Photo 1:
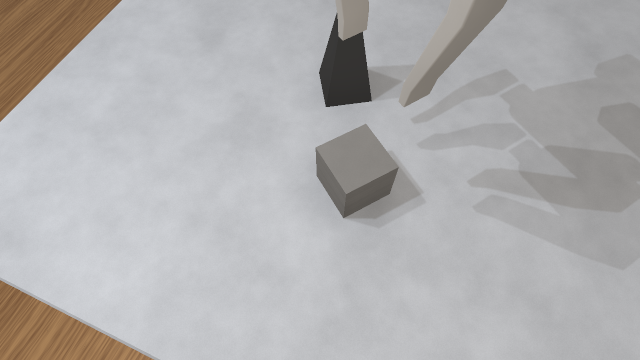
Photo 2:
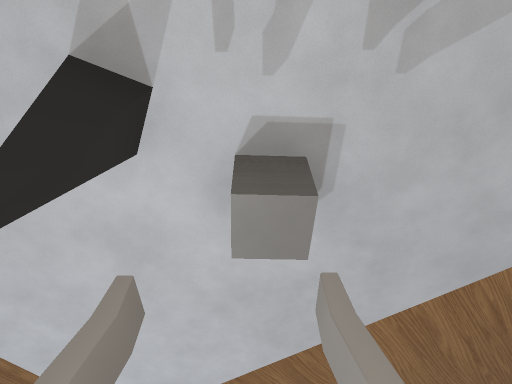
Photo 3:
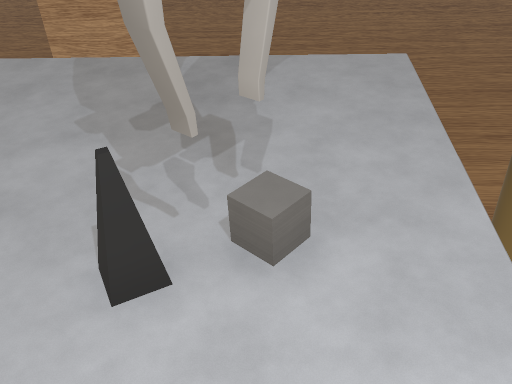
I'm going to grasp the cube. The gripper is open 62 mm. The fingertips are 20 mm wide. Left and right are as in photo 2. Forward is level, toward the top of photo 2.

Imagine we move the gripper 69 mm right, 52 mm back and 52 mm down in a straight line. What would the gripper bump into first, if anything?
Nothing
